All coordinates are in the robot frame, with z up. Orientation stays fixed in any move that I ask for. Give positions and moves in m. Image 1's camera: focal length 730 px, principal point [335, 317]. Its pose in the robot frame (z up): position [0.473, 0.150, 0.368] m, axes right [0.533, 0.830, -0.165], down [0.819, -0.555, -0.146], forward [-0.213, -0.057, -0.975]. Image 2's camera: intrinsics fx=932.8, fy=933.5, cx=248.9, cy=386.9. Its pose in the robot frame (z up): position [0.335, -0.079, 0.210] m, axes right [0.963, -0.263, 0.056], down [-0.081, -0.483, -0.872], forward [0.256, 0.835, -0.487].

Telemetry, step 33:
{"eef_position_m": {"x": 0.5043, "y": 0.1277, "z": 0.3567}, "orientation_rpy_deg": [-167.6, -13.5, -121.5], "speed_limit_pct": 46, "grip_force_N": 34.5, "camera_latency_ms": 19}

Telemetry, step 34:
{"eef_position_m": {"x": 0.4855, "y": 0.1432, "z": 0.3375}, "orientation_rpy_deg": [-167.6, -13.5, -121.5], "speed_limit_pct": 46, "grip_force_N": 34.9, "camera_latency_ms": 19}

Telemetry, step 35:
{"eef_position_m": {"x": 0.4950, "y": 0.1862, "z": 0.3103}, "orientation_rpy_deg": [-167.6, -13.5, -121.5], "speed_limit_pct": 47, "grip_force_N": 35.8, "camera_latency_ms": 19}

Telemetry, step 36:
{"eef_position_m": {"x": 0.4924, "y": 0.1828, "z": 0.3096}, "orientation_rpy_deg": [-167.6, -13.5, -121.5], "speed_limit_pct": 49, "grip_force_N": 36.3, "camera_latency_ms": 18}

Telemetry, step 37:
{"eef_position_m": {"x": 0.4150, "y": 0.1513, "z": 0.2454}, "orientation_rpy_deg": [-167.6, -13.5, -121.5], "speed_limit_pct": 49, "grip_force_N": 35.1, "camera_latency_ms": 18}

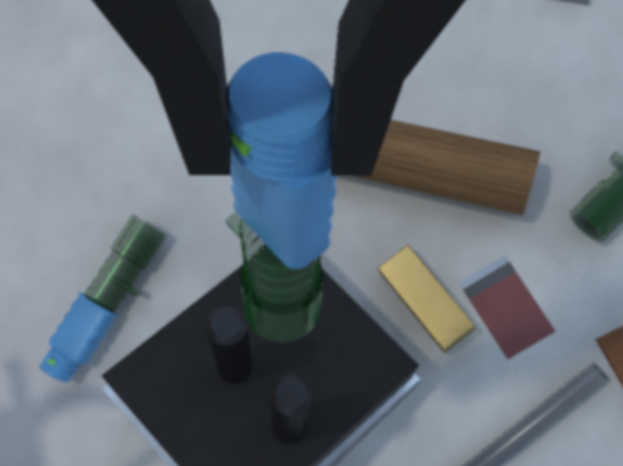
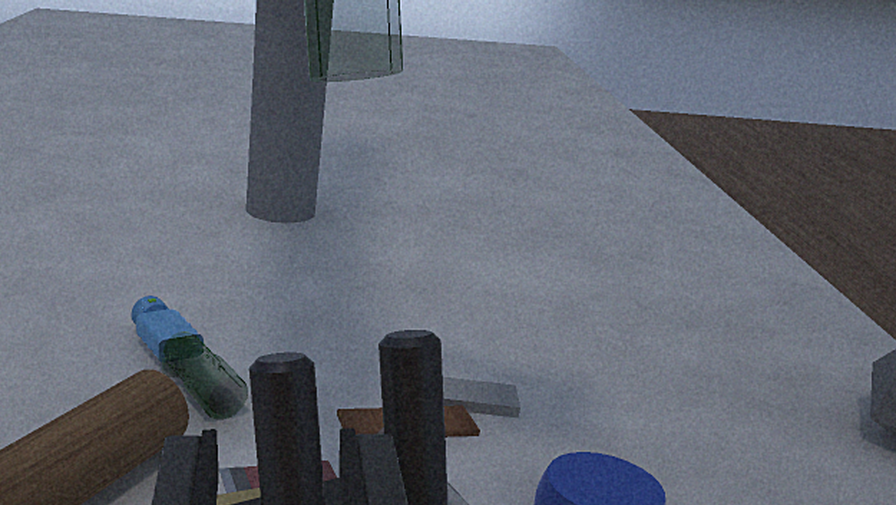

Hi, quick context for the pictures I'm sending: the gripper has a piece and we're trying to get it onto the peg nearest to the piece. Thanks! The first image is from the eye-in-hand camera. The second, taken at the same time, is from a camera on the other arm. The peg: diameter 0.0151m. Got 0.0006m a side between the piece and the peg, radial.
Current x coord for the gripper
0.4150
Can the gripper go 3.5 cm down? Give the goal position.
{"x": 0.4150, "y": 0.1513, "z": 0.2104}
